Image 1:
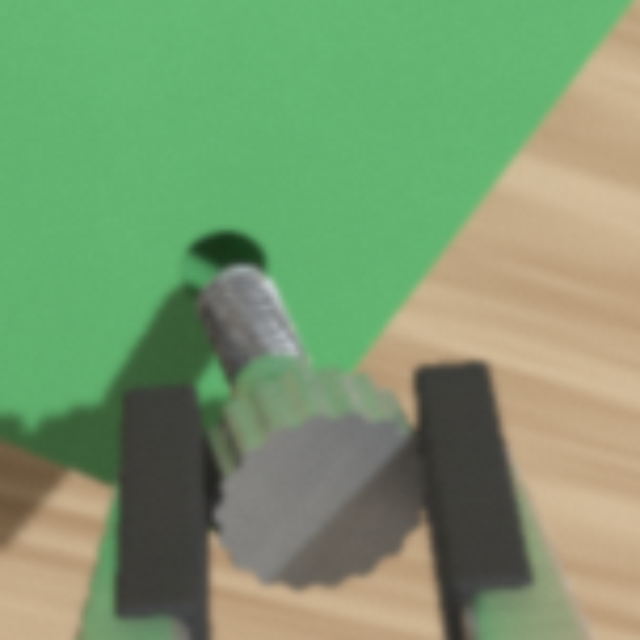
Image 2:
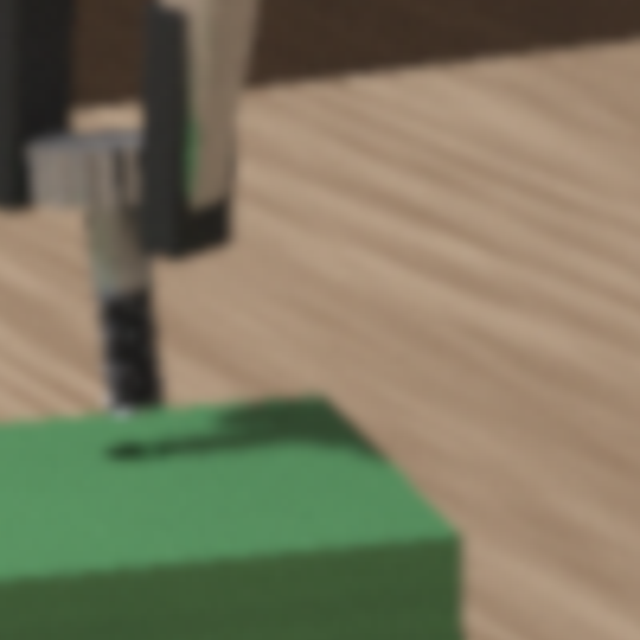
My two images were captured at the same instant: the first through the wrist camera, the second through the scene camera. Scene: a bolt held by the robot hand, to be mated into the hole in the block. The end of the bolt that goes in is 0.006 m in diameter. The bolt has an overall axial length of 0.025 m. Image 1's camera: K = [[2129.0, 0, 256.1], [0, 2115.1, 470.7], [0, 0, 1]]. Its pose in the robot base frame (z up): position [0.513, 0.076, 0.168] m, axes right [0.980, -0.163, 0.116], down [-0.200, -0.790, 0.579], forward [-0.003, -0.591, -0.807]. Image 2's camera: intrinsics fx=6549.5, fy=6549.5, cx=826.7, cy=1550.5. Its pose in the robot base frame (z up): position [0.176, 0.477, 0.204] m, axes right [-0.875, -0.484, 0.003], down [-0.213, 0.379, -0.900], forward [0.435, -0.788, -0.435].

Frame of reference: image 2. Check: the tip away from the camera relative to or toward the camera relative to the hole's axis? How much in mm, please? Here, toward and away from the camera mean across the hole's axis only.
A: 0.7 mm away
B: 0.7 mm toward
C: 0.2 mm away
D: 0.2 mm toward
A

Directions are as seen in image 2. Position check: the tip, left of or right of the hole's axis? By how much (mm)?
Left, 0.1 mm

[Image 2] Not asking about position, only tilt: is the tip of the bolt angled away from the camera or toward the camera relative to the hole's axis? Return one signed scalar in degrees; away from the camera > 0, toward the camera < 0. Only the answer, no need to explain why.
-6

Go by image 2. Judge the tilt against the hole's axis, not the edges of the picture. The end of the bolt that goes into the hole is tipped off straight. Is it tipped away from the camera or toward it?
toward

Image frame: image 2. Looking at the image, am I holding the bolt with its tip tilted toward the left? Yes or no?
No
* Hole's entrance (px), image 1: (223, 269)
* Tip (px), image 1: (236, 300)
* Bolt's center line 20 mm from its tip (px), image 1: (307, 462)
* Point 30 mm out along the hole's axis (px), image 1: (273, 510)
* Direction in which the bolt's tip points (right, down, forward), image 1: [-0.24, -0.59, 0.77]
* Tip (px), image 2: (136, 409)
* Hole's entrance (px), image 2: (139, 451)
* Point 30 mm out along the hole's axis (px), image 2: (125, 126)
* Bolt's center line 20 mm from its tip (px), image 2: (112, 189)
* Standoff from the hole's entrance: 3.8 mm
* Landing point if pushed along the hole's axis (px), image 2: (138, 449)
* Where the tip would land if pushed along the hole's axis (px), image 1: (231, 274)
